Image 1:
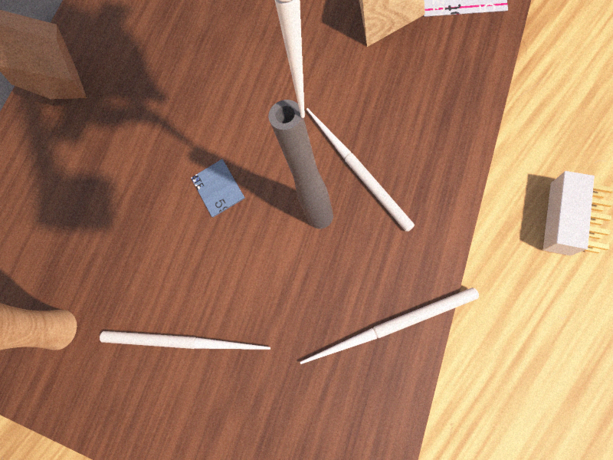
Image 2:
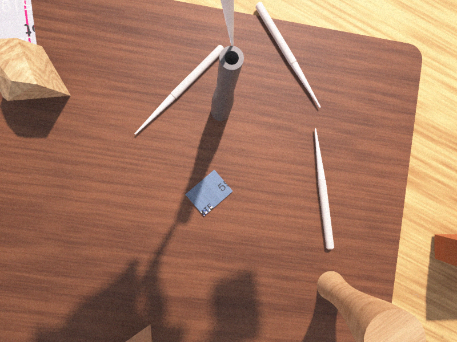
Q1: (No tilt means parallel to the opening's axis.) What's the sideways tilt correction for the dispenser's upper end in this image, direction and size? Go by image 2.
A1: Right, 8°

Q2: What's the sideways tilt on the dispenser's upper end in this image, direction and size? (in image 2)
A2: Left, 8°

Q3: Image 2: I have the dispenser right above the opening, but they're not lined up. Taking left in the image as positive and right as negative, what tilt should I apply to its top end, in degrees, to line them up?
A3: -8°

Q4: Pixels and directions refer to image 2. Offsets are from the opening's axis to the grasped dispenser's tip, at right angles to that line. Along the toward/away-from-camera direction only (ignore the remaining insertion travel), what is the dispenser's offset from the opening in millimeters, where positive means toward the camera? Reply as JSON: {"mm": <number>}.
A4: {"mm": -6.2}

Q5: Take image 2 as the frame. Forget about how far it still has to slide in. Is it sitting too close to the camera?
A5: No

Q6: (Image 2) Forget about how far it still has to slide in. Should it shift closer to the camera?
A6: Yes
